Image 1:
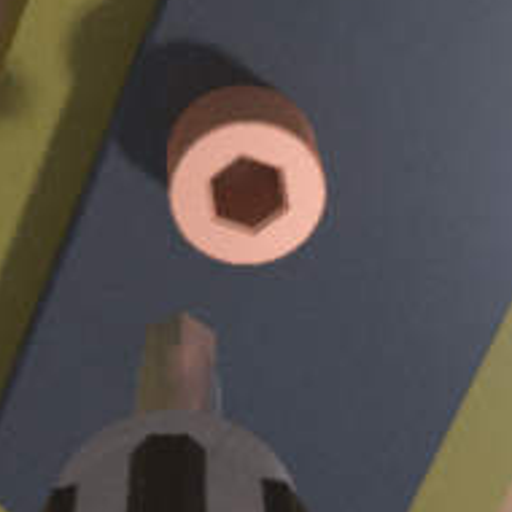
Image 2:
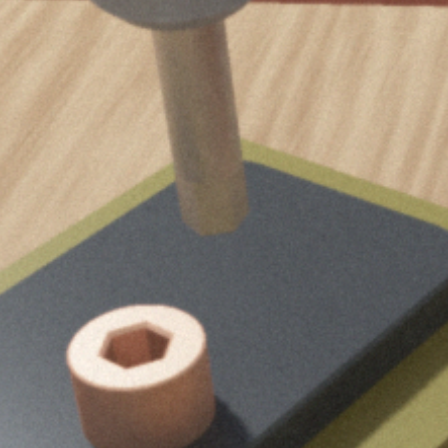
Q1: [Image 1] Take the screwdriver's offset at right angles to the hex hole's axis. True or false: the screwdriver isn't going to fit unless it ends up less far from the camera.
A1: True
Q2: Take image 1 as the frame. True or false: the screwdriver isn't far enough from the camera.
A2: False
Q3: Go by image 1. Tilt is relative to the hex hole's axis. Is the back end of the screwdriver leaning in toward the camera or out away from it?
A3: toward
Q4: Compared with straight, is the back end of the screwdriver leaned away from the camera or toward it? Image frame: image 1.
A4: Toward the camera
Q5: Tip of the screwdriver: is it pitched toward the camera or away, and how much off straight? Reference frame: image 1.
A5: Away, 5°
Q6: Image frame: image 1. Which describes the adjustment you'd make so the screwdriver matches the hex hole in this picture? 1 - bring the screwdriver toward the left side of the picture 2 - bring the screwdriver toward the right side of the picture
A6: 2
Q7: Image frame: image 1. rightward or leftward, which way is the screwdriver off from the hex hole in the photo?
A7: leftward
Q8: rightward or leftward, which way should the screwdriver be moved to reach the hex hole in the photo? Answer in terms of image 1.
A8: rightward
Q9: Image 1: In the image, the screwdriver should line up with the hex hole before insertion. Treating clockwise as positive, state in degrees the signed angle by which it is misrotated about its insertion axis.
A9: +14°
